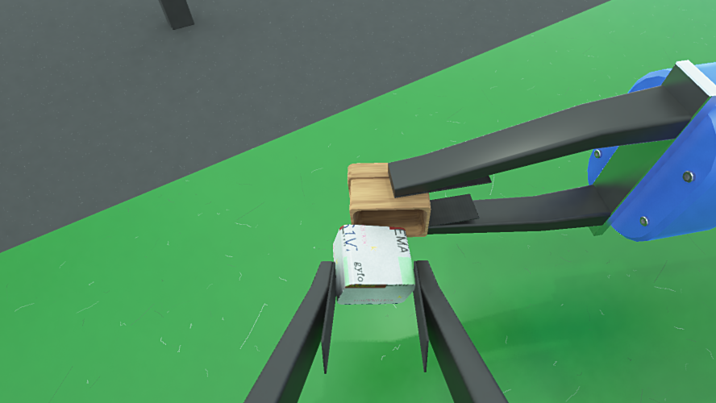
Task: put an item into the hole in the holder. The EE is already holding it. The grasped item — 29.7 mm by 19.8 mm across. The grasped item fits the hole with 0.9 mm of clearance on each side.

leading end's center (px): (368, 237)
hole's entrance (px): (390, 223)
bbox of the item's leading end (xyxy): [331, 223, 407, 250]
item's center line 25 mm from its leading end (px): (376, 290)
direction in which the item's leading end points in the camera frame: [-0.13, -0.80, 0.58]
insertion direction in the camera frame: [-0.01, -0.81, 0.58]
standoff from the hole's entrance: 3.7 mm
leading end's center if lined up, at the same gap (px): (390, 230)
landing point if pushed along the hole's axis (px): (368, 230)
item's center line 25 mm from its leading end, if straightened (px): (368, 291)

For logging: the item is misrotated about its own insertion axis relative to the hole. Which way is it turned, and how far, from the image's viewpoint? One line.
clockwise 18.8 degrees

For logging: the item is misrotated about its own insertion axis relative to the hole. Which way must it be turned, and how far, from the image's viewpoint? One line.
counterclockwise 18.8 degrees

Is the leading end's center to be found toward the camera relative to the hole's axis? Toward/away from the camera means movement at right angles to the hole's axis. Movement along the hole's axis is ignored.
no

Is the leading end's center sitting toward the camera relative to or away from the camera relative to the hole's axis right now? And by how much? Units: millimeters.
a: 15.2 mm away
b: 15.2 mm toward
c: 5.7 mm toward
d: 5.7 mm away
d

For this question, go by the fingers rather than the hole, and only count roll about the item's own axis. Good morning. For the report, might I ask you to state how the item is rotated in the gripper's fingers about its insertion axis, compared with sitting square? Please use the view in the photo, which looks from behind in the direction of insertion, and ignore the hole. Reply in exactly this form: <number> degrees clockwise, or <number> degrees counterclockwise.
17.1 degrees clockwise

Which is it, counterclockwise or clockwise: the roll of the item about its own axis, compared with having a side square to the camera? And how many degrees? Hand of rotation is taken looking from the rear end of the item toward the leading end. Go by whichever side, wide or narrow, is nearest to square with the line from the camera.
clockwise, 20.2°

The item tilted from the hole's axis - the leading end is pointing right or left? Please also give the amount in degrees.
left, 7.1°

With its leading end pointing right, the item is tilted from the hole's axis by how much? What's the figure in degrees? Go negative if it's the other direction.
-7.1
